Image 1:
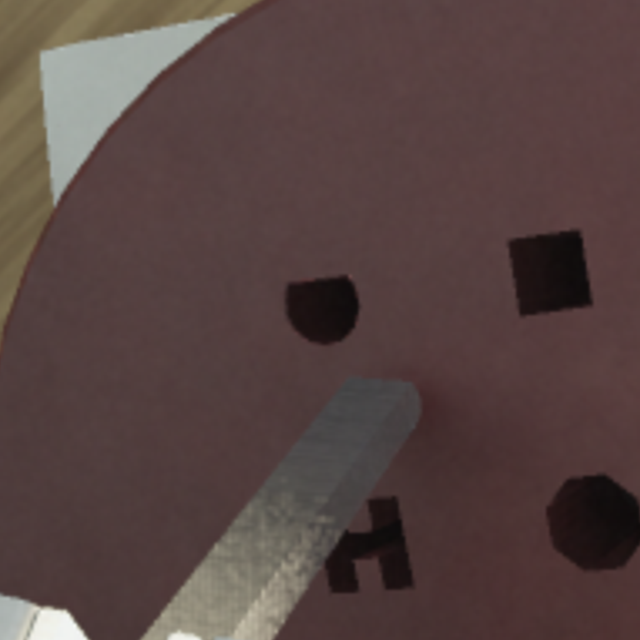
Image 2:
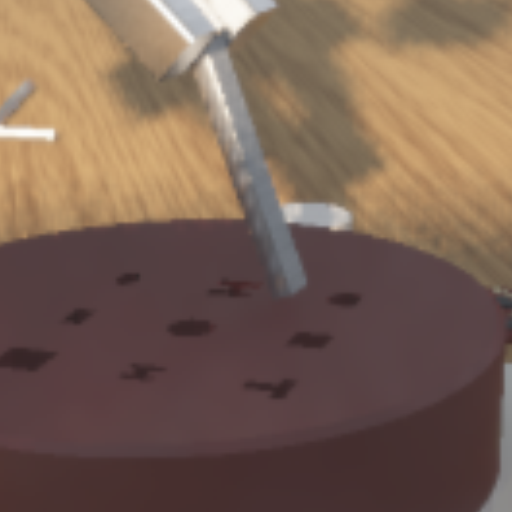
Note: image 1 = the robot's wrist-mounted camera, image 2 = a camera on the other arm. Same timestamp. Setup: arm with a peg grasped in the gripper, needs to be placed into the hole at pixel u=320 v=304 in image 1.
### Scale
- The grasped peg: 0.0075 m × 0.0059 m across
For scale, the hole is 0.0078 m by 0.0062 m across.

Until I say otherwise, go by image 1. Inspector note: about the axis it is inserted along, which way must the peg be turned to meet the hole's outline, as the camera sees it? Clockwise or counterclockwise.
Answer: counterclockwise
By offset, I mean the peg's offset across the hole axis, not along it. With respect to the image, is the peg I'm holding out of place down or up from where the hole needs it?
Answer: down
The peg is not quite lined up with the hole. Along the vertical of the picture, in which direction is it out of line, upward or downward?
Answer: Downward
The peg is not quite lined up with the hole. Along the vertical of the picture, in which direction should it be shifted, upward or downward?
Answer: Upward
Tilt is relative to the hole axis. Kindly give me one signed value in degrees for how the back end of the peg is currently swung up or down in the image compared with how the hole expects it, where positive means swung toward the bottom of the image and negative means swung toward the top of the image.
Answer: +20°
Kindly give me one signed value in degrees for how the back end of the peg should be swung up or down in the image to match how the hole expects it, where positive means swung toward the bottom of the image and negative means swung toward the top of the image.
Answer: -20°
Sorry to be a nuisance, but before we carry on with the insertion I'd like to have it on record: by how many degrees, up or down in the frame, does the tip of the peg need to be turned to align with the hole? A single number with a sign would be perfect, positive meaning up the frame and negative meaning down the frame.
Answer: -20°
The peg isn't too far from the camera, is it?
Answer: No, it isn't.
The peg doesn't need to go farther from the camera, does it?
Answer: Yes, it does.
